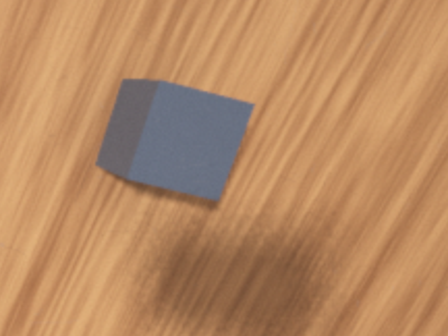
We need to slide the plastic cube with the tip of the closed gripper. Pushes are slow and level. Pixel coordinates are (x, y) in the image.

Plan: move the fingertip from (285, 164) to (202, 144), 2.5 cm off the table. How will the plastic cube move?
It slides along with almost no turn.
